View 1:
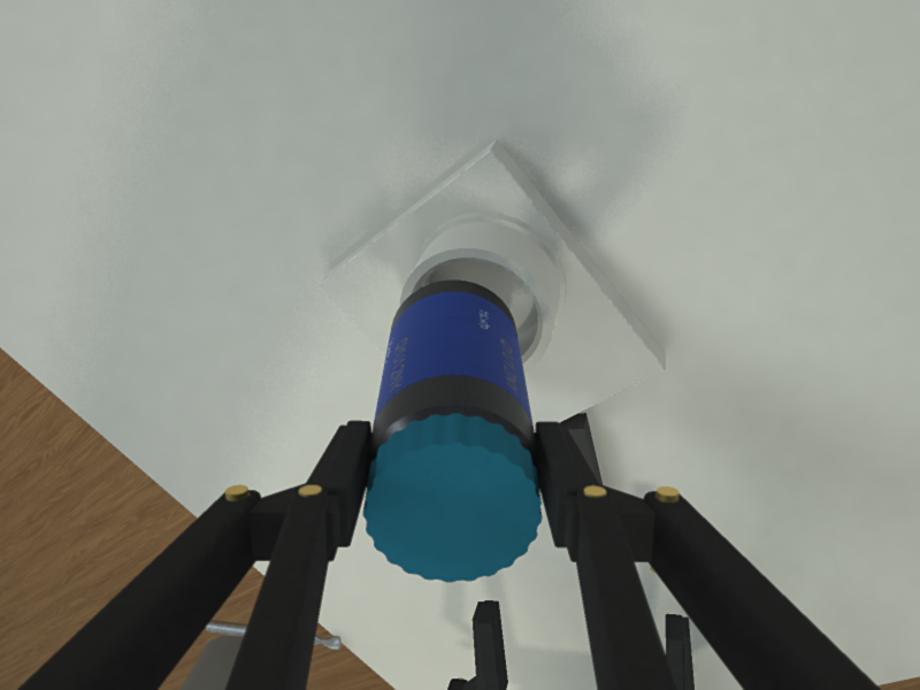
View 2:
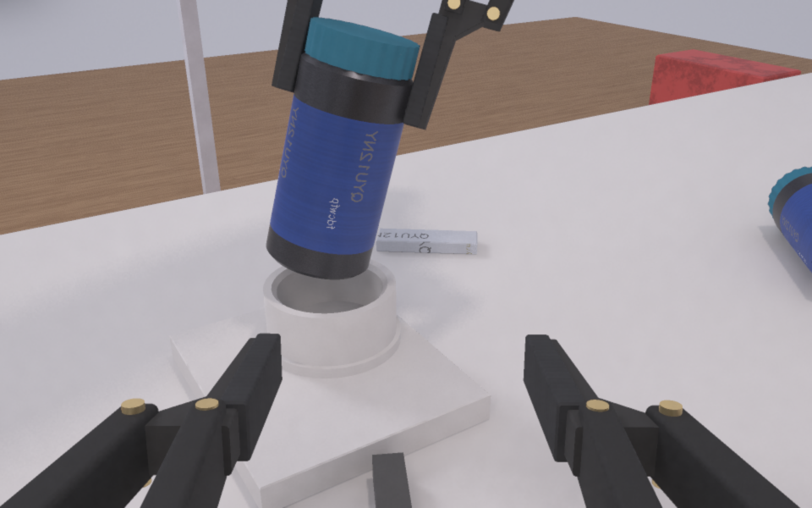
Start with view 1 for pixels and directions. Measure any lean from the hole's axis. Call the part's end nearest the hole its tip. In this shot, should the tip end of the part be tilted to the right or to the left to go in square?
It should be tilted to the right.
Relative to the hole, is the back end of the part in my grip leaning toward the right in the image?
Yes
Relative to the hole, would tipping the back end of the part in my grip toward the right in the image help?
No
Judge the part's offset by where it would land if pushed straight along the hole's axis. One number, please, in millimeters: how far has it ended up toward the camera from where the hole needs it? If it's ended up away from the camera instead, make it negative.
-1.7 mm
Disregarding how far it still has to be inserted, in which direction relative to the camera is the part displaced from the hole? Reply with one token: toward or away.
away
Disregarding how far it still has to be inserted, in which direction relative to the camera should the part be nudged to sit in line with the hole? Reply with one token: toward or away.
toward
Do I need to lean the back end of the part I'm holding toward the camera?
No.
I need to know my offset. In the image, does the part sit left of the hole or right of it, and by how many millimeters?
Left of it, 4.5 mm
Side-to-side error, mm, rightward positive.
-4.5 mm
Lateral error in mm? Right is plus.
-4.5 mm
